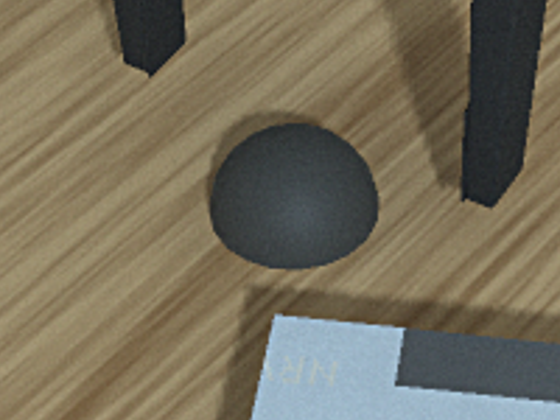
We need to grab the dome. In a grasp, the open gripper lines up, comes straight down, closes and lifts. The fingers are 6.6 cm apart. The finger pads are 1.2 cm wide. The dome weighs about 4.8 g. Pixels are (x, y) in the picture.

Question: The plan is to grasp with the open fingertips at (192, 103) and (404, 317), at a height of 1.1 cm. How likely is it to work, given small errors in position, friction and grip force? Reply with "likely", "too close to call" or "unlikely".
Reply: unlikely
